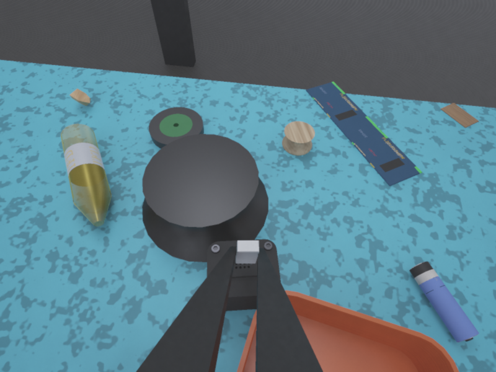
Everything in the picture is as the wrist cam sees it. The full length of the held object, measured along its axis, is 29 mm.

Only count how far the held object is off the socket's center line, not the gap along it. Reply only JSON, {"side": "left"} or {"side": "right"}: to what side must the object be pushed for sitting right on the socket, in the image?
{"side": "left"}
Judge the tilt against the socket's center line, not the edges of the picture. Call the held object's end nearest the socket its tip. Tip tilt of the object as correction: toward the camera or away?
As correction, the tip should be tilted 5° toward the camera.
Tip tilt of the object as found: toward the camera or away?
As found, the tip is tilted 5° away from the camera.
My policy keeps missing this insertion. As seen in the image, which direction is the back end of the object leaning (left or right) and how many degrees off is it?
Right, 3 degrees
